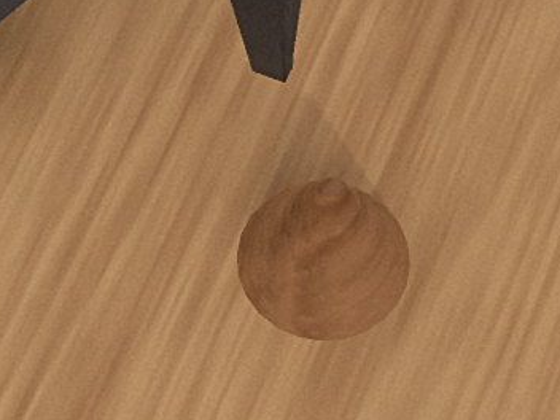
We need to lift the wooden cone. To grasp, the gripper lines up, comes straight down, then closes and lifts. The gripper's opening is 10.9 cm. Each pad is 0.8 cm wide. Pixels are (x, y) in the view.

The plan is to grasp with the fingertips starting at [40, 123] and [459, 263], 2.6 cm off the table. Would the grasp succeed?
Yes
